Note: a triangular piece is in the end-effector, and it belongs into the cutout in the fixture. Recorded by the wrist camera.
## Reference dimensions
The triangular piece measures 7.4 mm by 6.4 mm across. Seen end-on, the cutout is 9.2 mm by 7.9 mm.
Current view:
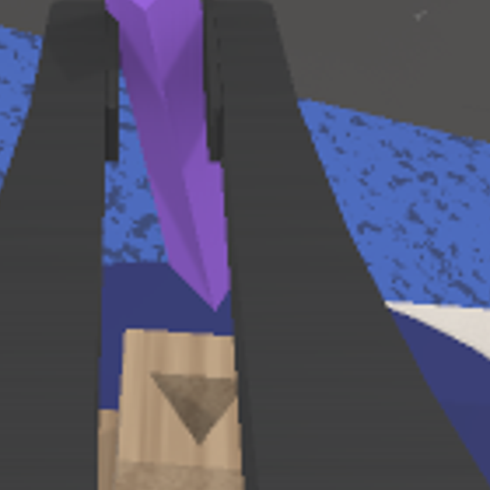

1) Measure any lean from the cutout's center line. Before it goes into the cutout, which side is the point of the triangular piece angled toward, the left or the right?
It's angled toward the right.
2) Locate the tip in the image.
[212, 275]
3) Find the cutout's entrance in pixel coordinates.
[199, 396]
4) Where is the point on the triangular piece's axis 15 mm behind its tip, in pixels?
[180, 137]
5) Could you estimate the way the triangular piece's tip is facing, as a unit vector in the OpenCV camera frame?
[0.19, 0.88, 0.44]
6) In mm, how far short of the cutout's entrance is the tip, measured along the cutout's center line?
14.4 mm
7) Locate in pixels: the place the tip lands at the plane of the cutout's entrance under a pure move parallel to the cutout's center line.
[198, 396]
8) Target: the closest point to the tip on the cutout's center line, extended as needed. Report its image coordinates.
[212, 275]
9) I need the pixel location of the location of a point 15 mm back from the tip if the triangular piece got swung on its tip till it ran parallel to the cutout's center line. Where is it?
[228, 135]
